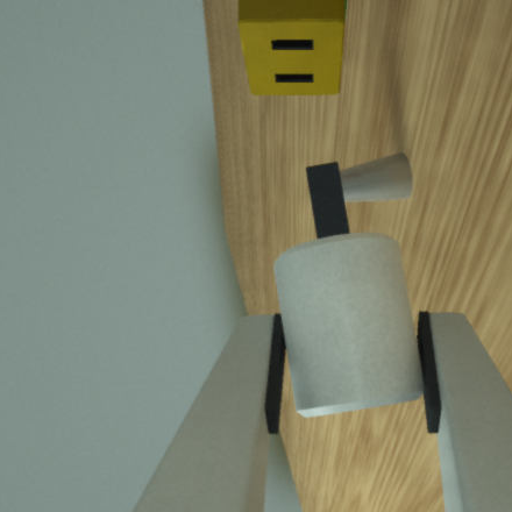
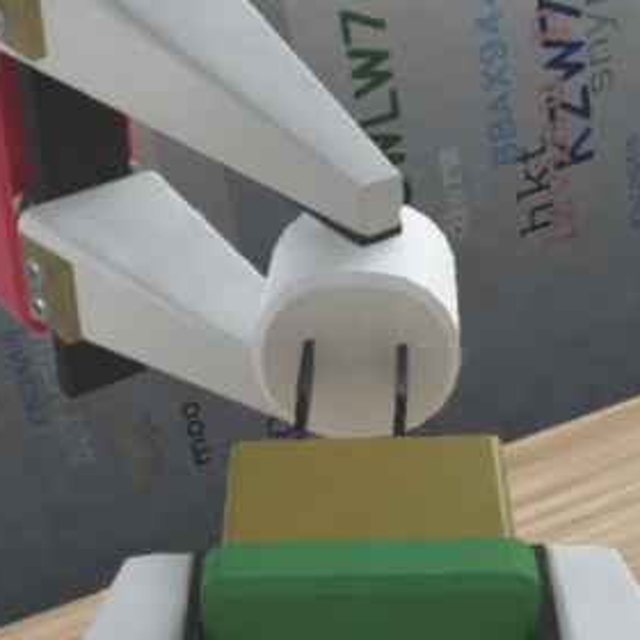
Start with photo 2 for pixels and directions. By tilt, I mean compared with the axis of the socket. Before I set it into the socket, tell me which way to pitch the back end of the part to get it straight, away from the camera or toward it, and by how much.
Toward the camera by 9°
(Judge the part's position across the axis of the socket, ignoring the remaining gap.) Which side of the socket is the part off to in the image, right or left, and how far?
Left, 1.8 mm
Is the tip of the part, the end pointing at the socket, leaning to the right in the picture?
No
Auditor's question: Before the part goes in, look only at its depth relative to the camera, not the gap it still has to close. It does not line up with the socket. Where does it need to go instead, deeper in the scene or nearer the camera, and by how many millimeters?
Nearer the camera, 6.0 mm
